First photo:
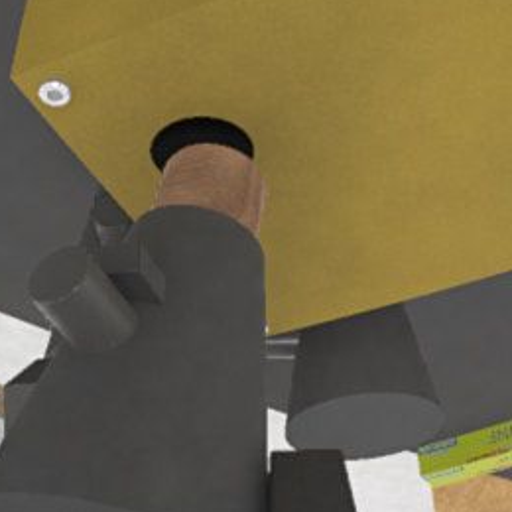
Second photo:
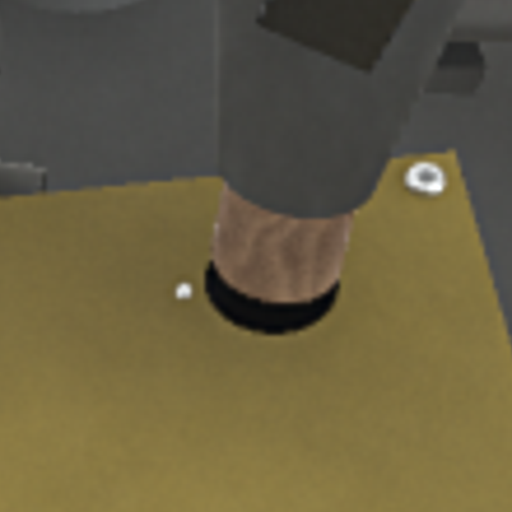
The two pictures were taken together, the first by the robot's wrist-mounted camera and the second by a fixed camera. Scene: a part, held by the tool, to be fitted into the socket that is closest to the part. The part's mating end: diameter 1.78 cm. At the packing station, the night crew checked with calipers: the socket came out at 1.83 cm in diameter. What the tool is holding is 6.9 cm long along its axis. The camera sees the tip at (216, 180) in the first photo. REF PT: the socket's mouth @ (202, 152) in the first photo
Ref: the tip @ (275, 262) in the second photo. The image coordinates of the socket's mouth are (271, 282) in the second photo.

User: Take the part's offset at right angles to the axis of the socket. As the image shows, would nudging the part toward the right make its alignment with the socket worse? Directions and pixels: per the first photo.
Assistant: Yes
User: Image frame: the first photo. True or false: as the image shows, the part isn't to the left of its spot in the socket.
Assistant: True
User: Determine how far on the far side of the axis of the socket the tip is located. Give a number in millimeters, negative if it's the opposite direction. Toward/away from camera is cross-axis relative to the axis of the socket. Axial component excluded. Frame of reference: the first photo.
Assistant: -1
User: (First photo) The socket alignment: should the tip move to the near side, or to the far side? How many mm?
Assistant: Far side, 1 mm
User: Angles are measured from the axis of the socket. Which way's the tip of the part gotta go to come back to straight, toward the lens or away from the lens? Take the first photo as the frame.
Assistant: Toward
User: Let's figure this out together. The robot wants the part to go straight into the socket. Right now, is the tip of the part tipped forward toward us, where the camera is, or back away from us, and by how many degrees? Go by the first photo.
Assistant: Back away from us, 3 degrees.
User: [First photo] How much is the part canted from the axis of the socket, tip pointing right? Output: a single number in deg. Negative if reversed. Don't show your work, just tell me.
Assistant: 12
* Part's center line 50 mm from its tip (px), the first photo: (145, 438)
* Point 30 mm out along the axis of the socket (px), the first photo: (202, 296)
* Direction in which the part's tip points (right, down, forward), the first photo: [0.16, -0.66, 0.73]
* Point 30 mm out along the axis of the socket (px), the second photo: (288, 129)
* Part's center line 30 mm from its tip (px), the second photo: (315, 81)
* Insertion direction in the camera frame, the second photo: [-0.14, 0.78, 0.61]
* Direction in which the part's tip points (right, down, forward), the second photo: [-0.23, 0.87, 0.44]
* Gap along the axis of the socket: 7 mm
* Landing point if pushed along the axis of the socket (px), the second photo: (271, 296)
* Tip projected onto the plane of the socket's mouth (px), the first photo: (215, 150)
